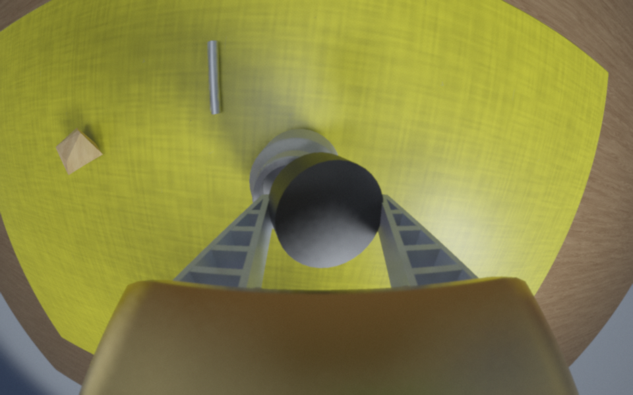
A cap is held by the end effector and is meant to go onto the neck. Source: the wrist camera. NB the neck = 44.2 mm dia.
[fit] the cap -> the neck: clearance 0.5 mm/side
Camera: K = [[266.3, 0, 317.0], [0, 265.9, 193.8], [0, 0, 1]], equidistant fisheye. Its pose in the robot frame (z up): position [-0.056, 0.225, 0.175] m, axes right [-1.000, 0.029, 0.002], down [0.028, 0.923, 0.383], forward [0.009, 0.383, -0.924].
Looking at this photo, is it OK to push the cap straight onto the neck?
No. Swing the cap's back end 17° left and 6° away from the camera, pivoting on its leading end. Move the cap 12.0 mm left and 3.4 mm away from the camera. Then push it straight on.

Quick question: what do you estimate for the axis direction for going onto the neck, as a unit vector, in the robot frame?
[0.00, 0.00, -1.00]

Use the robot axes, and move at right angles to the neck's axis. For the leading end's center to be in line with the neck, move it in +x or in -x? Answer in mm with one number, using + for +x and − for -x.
12.3

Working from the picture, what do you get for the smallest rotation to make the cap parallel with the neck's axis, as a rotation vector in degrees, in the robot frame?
[-4, 18, 0]

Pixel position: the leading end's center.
(318, 202)

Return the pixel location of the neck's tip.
(293, 198)

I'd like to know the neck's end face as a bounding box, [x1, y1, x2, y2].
[253, 158, 335, 234]

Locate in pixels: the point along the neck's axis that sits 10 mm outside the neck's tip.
(292, 206)

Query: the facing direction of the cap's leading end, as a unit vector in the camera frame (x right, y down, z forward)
[-0.31, -0.30, 0.90]

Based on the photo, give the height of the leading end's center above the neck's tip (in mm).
9.4 mm

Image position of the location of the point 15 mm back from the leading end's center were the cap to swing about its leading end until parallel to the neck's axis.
(318, 216)

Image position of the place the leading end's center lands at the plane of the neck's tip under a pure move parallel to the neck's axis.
(318, 194)

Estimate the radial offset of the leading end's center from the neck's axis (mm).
12.5 mm
